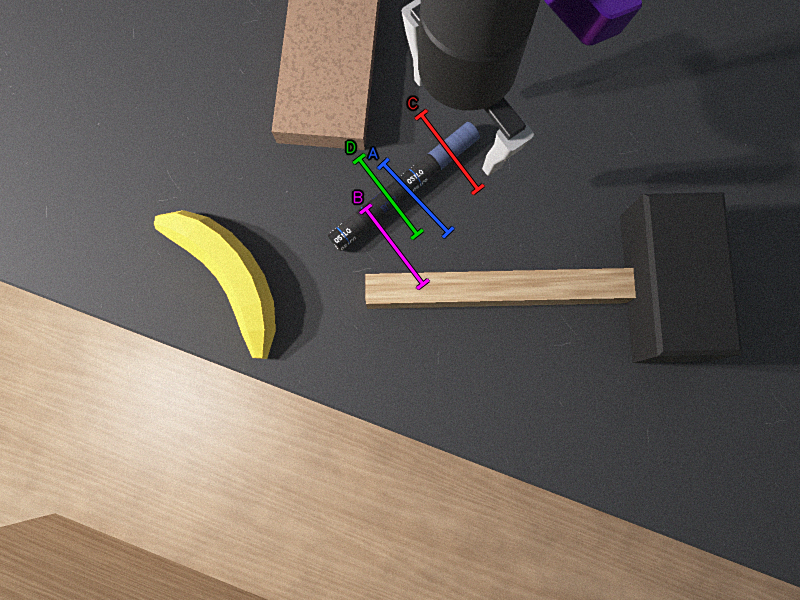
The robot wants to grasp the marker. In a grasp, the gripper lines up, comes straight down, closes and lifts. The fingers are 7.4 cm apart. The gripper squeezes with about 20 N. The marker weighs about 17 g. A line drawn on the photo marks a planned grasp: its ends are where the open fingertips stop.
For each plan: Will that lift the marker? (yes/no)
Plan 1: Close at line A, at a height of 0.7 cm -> yes
